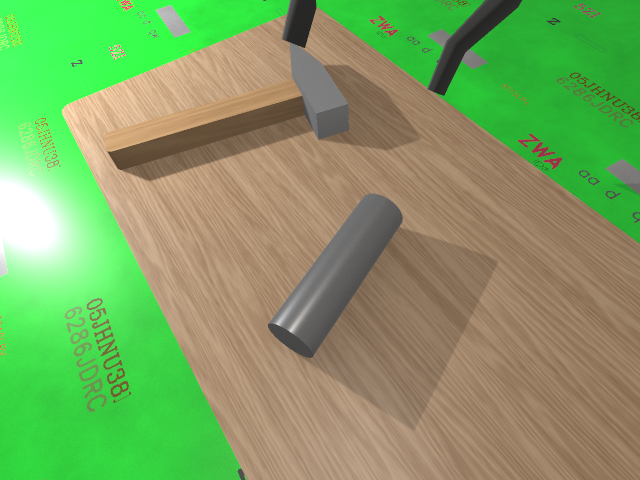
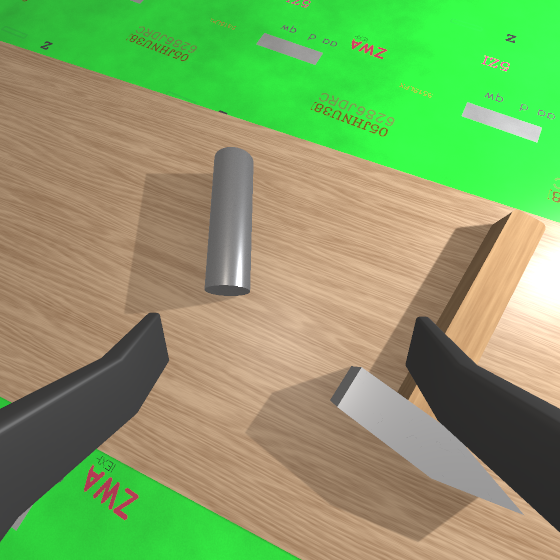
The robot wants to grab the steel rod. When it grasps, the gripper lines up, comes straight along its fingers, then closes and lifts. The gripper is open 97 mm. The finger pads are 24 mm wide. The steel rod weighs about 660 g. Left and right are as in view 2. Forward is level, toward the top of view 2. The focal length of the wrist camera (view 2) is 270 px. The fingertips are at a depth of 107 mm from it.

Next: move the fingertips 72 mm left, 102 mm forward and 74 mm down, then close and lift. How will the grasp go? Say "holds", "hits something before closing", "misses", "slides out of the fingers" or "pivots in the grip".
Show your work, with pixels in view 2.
Open fingertips: (129, 210) and (254, 211)
Their height above the table: 17 mm
Way in: clear.
The fingers overlap it by 29 mm from their tips.
Width at the pads: 31 mm
Once gripped, the pads press on it head-on.
Weight: about 660 g
Center of mass: (231, 221)
The pads can hold that.
Answer: holds

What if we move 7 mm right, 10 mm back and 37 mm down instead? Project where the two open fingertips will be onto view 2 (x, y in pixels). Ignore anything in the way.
(206, 363) and (394, 367)

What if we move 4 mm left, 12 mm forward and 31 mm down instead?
(185, 320) and (373, 323)

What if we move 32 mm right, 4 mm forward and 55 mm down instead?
(258, 337) and (423, 340)

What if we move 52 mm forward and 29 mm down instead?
(198, 246) and (374, 247)
